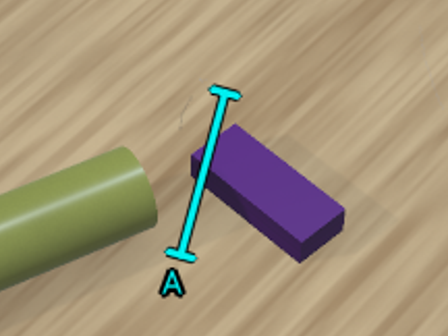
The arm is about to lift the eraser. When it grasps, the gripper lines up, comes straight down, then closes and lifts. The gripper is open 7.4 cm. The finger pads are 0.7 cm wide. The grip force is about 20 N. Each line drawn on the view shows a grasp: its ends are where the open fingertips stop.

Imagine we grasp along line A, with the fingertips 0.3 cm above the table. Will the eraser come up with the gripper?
No
